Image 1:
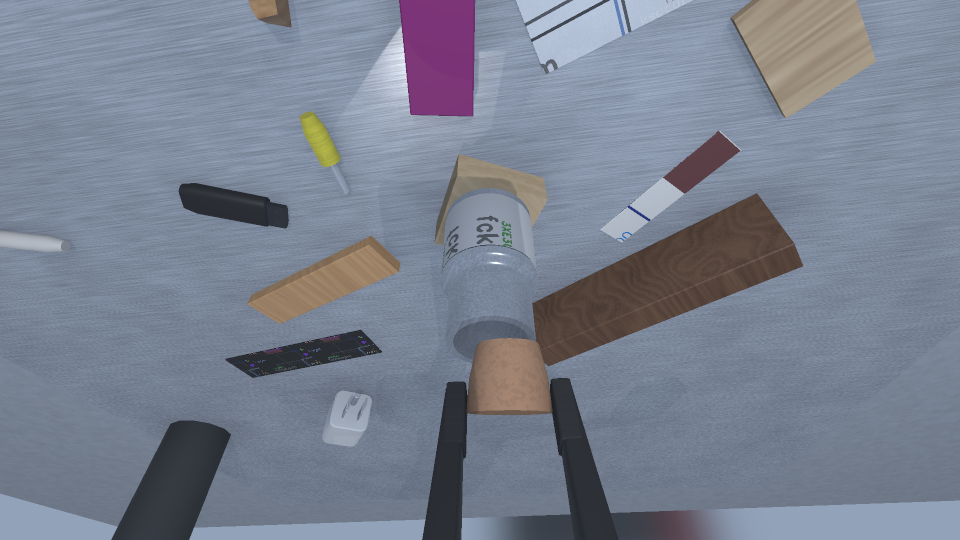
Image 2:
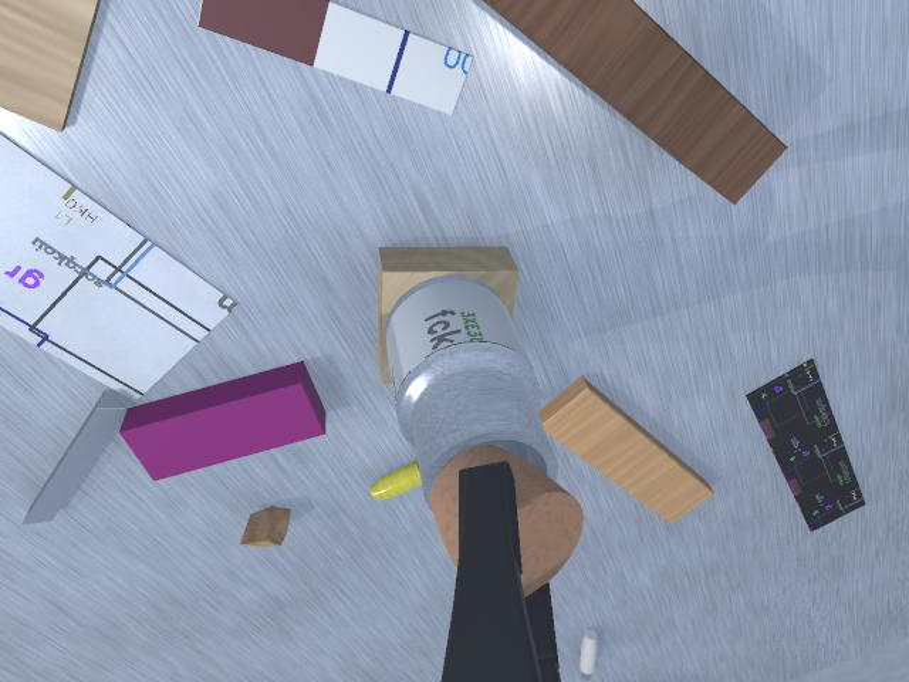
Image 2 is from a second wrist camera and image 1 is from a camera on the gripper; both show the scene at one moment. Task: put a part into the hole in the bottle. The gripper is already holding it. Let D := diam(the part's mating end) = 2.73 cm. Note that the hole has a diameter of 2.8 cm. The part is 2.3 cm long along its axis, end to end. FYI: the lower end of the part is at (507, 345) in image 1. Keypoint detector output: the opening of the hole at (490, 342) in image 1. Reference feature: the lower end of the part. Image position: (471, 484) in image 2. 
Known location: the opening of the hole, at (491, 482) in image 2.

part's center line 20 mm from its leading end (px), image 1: (509, 403)
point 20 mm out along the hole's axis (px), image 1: (491, 392)
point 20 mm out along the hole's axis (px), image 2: (511, 549)
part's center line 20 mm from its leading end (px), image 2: (520, 540)
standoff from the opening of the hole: 4.0 mm
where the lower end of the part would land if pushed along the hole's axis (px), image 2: (468, 472)
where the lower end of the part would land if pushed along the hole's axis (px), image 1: (507, 335)

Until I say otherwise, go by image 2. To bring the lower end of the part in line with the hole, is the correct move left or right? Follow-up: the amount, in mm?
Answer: right, 4.7 mm

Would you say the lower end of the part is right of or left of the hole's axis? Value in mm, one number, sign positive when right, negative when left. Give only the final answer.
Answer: -4.7

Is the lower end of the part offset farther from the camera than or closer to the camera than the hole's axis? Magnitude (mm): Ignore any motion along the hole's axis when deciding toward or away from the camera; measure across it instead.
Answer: closer, 5.7 mm

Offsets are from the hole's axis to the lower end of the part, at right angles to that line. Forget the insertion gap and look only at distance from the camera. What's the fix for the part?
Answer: Move it away from the camera.

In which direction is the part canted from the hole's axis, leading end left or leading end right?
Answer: left

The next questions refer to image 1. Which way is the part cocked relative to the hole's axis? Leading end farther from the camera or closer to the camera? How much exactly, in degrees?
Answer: closer, 20°

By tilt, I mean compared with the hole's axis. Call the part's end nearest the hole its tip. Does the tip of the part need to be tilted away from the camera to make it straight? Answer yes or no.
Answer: yes
